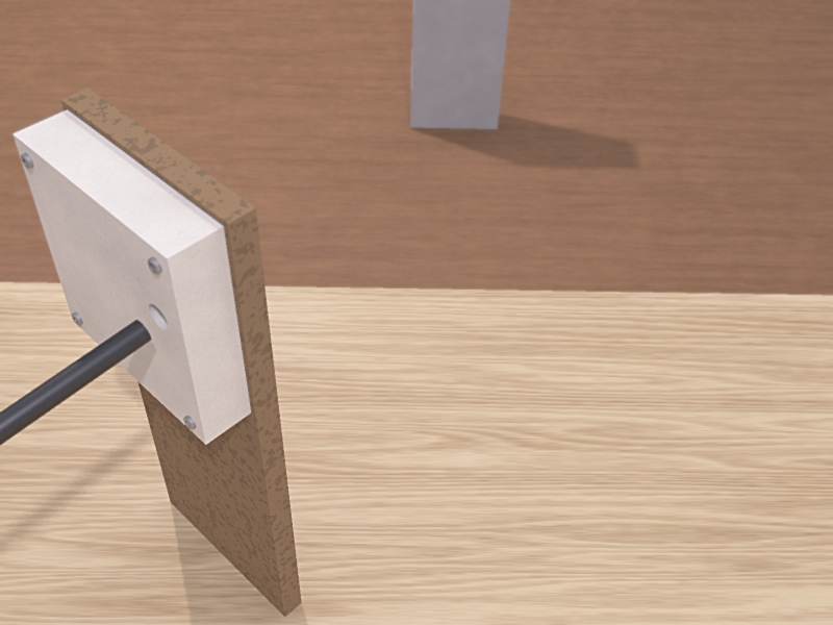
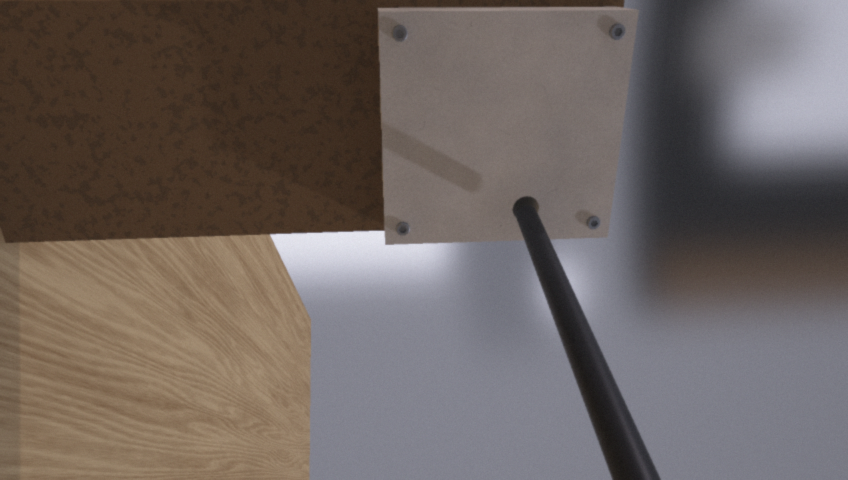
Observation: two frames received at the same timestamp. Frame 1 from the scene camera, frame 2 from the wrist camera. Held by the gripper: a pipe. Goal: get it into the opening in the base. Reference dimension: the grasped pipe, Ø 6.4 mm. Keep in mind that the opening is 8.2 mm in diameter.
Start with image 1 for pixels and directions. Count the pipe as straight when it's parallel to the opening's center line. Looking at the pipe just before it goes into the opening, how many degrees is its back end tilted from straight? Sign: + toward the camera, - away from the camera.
-3.3°
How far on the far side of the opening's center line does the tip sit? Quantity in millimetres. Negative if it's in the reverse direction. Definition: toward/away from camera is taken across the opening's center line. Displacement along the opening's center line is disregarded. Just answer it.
1
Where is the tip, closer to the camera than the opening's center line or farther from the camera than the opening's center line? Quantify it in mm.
1 mm farther
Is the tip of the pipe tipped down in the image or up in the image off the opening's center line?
Up
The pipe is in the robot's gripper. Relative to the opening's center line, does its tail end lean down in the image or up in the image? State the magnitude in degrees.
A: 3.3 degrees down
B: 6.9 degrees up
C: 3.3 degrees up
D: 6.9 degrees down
A
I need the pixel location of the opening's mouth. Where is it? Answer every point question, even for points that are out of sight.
(158, 317)
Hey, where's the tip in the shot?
(143, 330)
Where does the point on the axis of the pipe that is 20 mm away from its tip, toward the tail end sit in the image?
(75, 376)
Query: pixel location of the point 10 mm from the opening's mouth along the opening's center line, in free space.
(125, 337)
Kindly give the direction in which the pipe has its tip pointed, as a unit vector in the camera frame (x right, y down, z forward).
[0.69, -0.56, 0.46]
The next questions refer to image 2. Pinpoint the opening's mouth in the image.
(525, 208)
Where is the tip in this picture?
(526, 215)
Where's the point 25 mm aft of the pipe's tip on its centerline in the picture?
(541, 250)
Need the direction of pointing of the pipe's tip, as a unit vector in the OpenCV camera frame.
[0.00, -0.41, 0.91]
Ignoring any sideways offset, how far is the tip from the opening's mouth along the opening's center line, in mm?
5 mm
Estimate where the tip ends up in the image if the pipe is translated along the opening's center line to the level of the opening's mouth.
(522, 209)
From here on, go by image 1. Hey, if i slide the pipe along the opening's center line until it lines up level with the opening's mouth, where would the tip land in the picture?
(159, 320)
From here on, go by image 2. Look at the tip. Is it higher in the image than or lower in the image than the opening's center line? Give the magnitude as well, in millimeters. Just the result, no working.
0 mm
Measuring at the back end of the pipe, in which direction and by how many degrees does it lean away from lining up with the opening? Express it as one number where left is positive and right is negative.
+4.7°
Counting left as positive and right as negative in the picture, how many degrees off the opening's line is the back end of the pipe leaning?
4.7°
